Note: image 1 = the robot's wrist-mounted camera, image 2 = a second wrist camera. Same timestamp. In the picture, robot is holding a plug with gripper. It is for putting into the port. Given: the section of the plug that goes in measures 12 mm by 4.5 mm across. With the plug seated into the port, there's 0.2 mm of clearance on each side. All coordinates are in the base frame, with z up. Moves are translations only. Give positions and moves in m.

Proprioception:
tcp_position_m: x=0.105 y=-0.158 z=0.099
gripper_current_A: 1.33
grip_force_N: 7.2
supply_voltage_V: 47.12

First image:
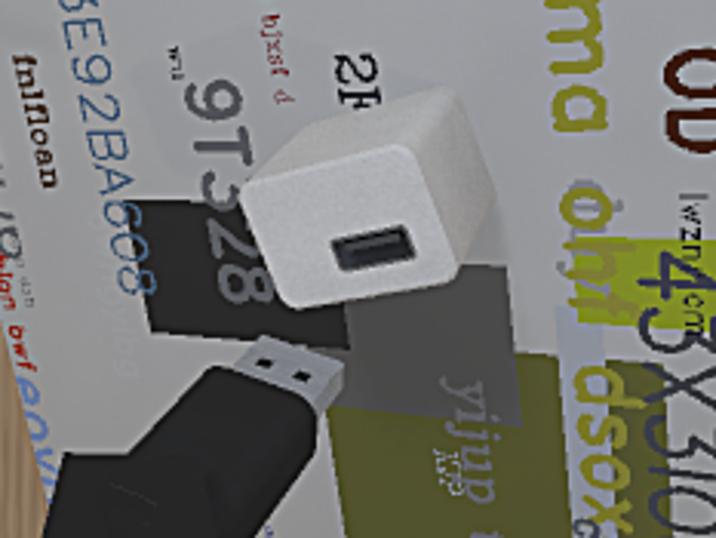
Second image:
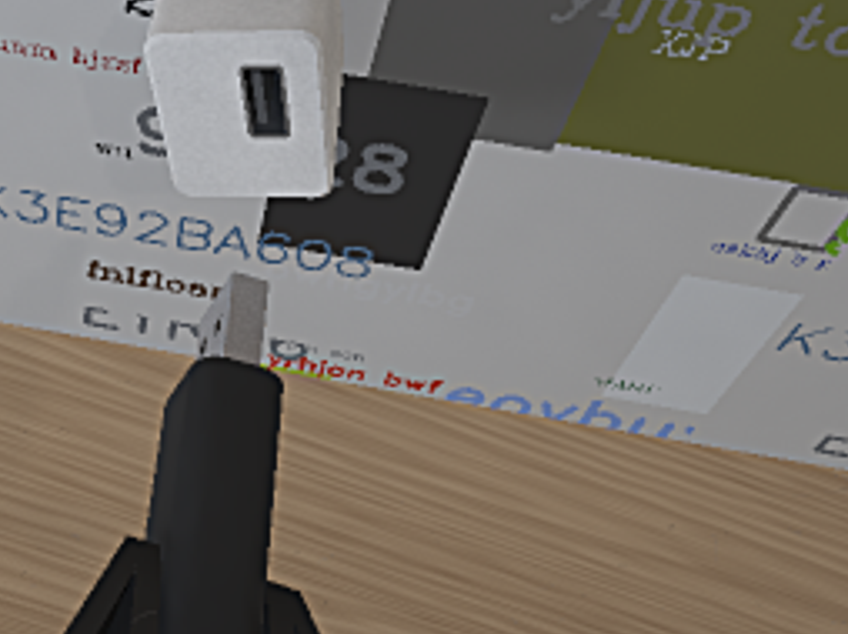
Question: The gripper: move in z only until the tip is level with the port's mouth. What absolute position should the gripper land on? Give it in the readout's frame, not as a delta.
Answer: x=0.105 y=-0.158 z=0.063
